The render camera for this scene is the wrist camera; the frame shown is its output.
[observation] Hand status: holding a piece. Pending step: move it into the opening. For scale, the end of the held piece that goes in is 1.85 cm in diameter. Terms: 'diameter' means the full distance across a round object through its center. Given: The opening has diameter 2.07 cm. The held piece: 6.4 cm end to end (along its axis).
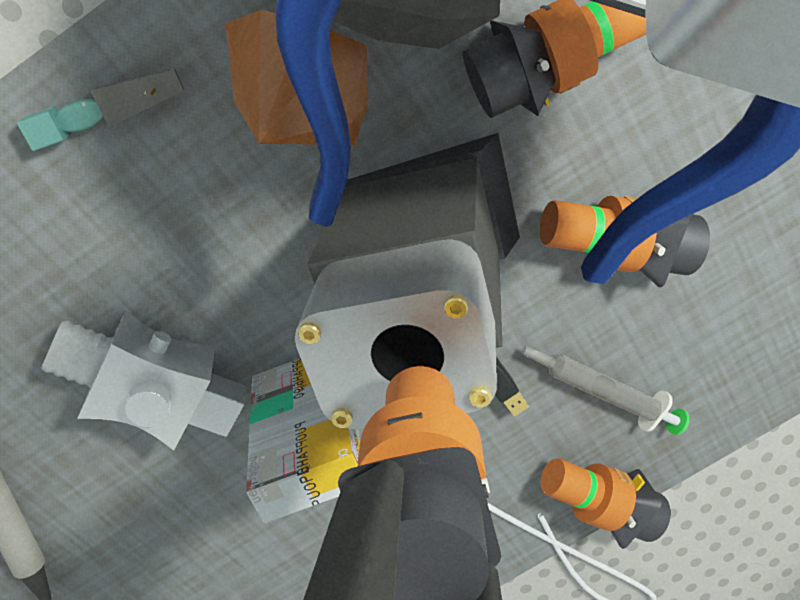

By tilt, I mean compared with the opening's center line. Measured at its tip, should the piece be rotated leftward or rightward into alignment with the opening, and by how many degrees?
Rightward, 4°

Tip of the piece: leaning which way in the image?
Left

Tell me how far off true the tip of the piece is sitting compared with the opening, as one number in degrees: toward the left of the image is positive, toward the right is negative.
4°

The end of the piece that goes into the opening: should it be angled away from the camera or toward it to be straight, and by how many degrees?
Toward the camera, 6°

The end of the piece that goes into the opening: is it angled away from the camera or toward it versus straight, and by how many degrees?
Away from the camera, 6°

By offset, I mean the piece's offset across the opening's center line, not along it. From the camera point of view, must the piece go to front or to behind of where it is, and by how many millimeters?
To front, 4.7 mm

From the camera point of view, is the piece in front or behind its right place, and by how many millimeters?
Behind, 4.7 mm

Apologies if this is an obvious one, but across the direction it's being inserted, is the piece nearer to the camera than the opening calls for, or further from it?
further

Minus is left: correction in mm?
-4.9 mm

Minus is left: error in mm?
4.9 mm
